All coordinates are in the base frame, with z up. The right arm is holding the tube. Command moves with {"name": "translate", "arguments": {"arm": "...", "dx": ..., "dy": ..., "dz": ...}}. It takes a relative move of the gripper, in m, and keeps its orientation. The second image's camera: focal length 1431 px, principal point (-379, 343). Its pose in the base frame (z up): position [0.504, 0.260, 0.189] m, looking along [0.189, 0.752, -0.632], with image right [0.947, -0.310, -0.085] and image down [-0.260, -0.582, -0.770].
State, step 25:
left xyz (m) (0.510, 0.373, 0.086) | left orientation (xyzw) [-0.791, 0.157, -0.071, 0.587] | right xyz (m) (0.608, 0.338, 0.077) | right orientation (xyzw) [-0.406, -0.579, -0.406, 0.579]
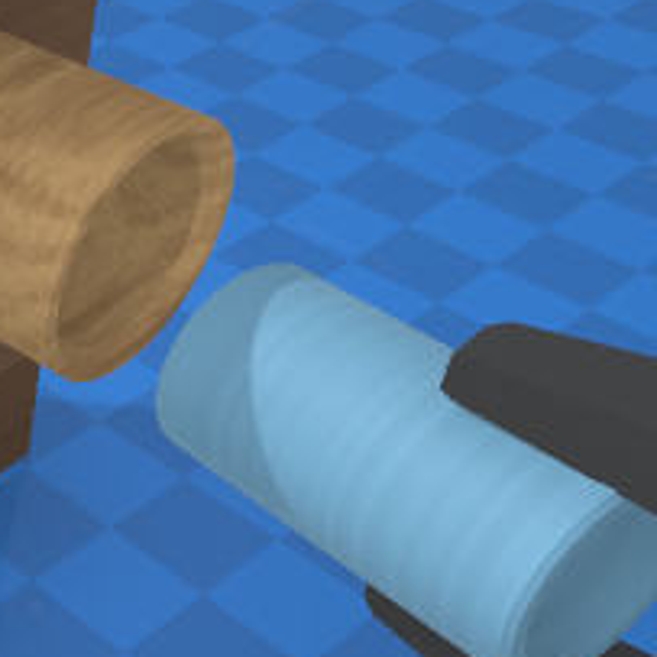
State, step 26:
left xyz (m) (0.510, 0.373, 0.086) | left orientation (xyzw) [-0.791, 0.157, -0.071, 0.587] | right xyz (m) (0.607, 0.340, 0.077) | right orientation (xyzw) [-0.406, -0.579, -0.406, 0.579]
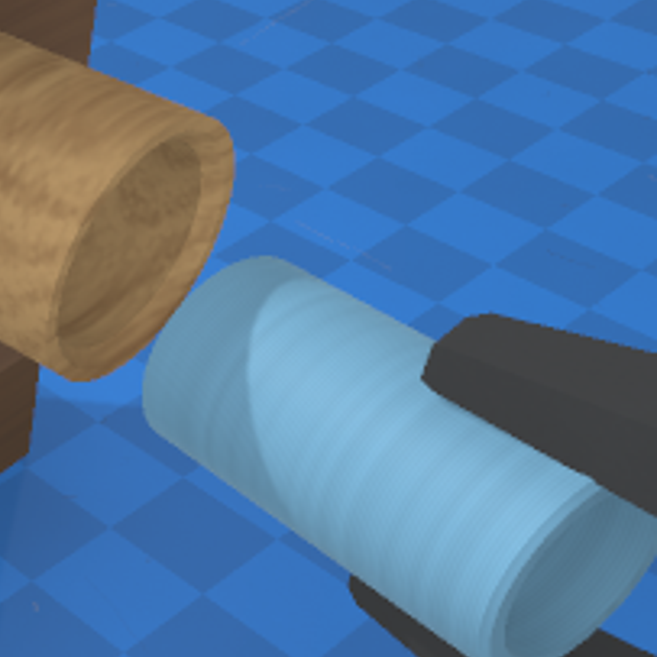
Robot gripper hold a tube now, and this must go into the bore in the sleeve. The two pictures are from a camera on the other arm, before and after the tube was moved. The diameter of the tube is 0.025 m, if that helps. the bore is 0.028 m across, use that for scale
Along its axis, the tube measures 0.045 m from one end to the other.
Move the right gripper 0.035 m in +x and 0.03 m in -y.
{"name": "translate", "arguments": {"arm": "right", "dx": 0.035, "dy": -0.030, "dz": 0.000}}
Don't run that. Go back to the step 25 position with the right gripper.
{"name": "translate", "arguments": {"arm": "right", "dx": 0.001, "dy": -0.002, "dz": 0.000}}
